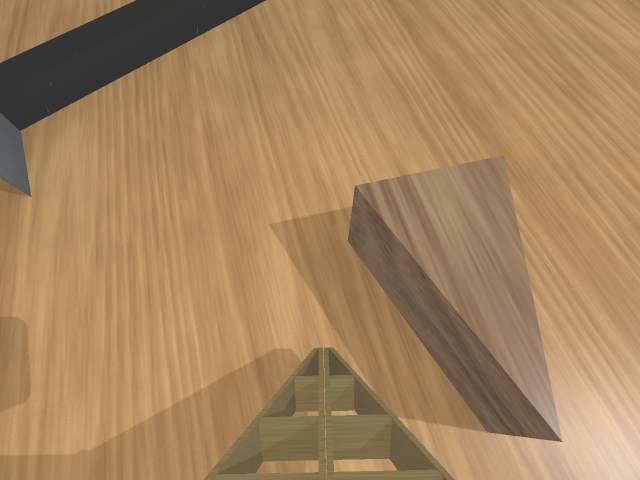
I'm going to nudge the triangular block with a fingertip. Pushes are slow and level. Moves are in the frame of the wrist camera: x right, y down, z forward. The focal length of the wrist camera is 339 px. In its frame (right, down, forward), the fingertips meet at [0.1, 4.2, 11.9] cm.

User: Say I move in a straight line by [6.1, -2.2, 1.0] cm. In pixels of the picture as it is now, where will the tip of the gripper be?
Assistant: [482, 292]

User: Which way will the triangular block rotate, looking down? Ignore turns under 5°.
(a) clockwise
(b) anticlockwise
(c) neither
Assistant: b

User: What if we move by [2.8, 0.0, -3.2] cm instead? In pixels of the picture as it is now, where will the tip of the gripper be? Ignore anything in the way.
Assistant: [433, 405]

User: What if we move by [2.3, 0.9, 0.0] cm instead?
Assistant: [388, 386]
